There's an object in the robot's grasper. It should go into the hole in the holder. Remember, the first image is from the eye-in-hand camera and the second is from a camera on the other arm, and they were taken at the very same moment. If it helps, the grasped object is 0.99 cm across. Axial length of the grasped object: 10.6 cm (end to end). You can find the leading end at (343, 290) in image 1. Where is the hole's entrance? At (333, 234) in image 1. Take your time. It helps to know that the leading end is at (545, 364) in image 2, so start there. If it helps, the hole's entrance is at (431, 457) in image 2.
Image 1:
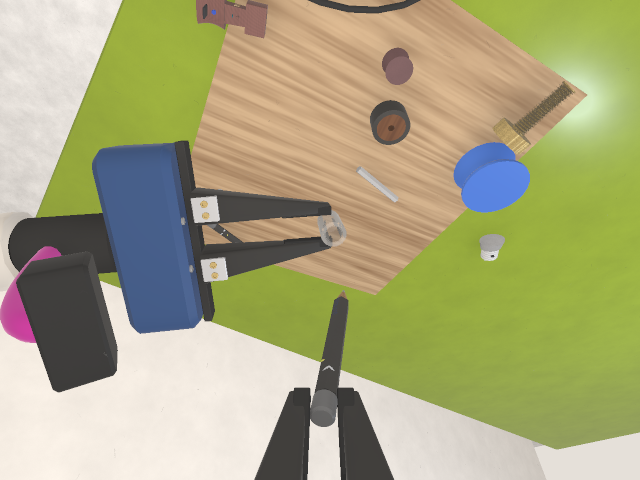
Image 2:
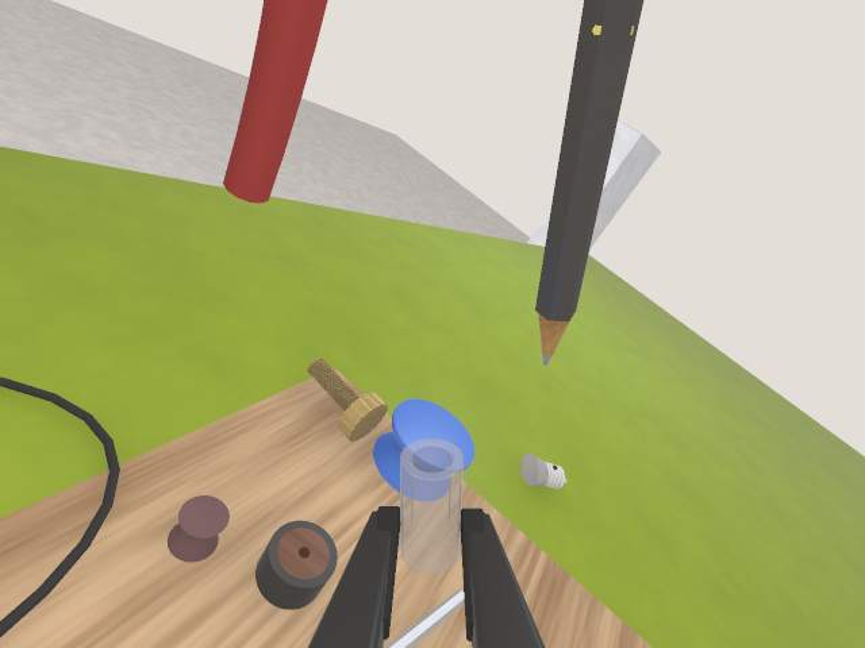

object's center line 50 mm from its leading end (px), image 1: (336, 334)
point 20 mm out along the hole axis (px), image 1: (337, 243)
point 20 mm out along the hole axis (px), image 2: (433, 396)
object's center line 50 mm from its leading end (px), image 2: (580, 176)
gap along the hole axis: 29.2 mm
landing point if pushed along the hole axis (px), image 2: (534, 454)
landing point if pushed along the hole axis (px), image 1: (338, 272)
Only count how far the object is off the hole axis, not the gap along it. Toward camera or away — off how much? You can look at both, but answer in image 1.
28.7 mm away from the camera.
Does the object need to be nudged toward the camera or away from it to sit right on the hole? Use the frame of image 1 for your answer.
Toward it
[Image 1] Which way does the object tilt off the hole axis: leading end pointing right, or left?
right
